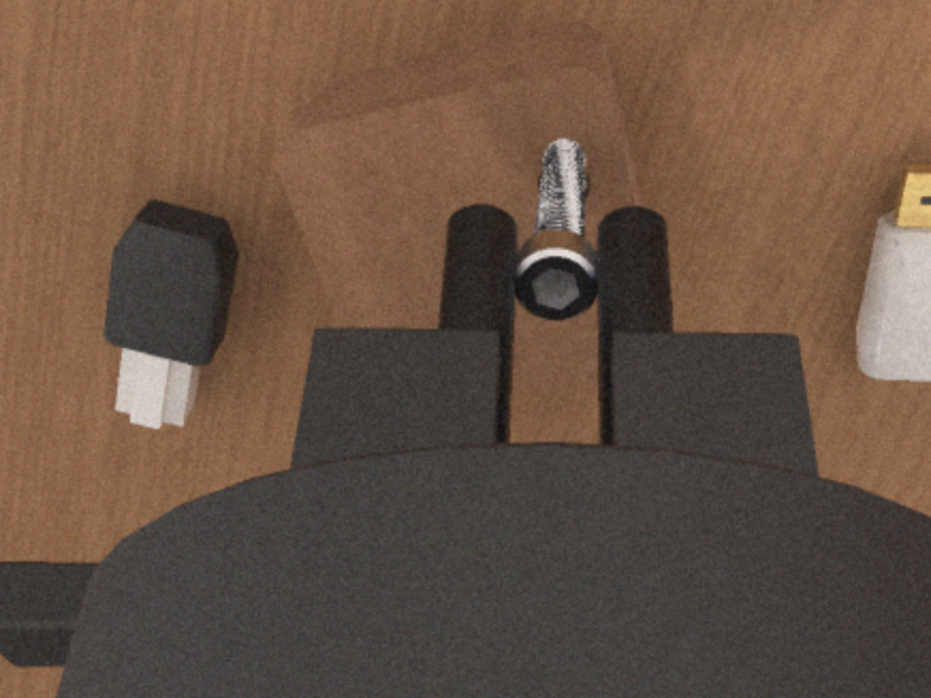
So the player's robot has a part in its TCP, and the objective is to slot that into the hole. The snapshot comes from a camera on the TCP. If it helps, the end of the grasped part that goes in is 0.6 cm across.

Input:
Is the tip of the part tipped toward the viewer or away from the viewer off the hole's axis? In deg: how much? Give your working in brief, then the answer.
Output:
Tip at (564, 157)
30 mm back along its center line: (557, 264)
If it were straight, that would be at (561, 258)
The difference has a component of 6.6 px away from the viewer
At about 7.9 px/mm, that's 6.6 / 7.9 = 0.8 mm
Its tail end leans asin(0.8 / 30) = 2° that way, so its tip points toward the viewer
Final answer: 2 deg toward
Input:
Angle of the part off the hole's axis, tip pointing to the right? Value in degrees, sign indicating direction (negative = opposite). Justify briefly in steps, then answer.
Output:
Tip at (564, 157)
30 mm back along its center line: (557, 264)
If it were straight, that would be at (561, 258)
The difference has a component of 4.1 px to the left
At about 8.89 px/mm, that's 4.1 / 8.89 = 0.5 mm
Its tail end leans asin(0.5 / 30) = 1° that way, so its tip points to the right
Final answer: 1
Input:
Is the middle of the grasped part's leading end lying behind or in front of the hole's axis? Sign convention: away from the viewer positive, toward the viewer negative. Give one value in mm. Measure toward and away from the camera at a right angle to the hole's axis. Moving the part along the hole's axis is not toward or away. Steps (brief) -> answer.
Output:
Tip at (564, 157), hole at (564, 185)
Gap along the axis ≈ 0.2 mm
Pushed straight in, it lands at (564, 157)
Its miss has a component of 28.0 px toward the viewer
Scale that way ≈ 6.75 px/mm
Offset = 28.0 / 6.75 = 4.1 mm
Final answer: -4.1
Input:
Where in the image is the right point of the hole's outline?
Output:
(590, 186)
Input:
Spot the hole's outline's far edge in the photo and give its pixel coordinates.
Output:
(563, 209)
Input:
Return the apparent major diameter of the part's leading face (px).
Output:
42
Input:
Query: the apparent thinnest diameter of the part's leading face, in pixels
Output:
39
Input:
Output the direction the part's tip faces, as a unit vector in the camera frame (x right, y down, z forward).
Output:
[0.04, -0.51, 0.86]
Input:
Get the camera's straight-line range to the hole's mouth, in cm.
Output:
15.1 cm
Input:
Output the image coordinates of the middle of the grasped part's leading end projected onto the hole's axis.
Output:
(564, 186)
